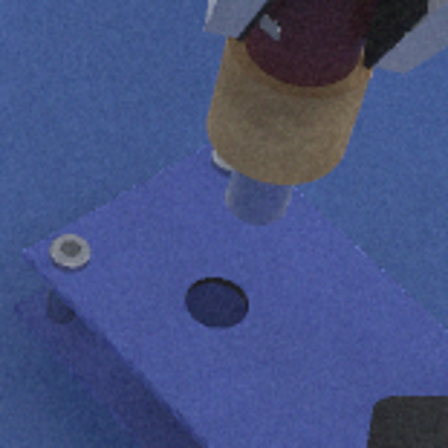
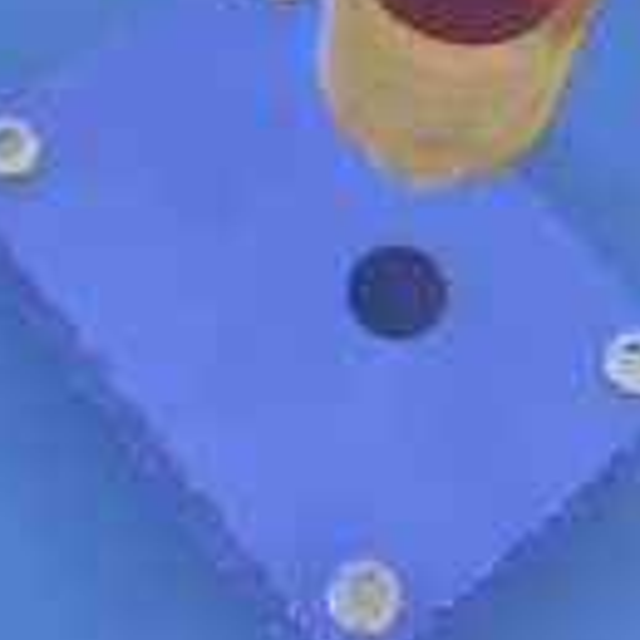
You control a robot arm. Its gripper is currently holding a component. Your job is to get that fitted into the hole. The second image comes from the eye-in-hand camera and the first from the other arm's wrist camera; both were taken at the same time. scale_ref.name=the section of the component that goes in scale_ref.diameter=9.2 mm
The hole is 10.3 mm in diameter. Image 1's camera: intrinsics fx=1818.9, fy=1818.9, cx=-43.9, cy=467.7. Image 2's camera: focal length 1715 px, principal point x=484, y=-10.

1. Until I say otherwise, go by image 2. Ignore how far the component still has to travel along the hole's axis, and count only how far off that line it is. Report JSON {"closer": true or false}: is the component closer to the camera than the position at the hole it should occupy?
{"closer": false}

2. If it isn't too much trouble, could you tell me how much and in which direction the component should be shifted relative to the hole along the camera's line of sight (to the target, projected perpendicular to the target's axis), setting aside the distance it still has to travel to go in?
2.2 mm toward the camera

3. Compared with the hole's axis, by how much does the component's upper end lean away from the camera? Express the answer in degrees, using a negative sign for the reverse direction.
-1

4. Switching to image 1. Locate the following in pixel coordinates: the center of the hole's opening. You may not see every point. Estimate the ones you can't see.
x=217, y=302

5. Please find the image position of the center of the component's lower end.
x=255, y=202

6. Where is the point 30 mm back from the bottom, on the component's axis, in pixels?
x=299, y=53

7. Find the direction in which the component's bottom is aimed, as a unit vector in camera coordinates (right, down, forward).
[-0.05, 0.53, 0.84]

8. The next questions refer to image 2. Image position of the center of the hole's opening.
x=397, y=292

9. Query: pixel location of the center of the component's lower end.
x=418, y=146

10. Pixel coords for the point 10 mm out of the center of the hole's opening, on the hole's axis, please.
x=407, y=252

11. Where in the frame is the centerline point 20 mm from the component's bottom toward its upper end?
x=446, y=34

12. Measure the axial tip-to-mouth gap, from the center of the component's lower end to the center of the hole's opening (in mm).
27.8 mm

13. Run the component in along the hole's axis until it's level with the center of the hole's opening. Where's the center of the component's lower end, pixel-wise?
x=389, y=269

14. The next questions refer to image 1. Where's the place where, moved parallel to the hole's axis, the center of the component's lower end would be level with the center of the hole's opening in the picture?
x=222, y=315

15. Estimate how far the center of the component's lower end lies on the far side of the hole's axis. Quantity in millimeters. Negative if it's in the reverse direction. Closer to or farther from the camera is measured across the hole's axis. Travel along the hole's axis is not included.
-2.2

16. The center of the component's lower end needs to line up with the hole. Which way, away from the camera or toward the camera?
Away
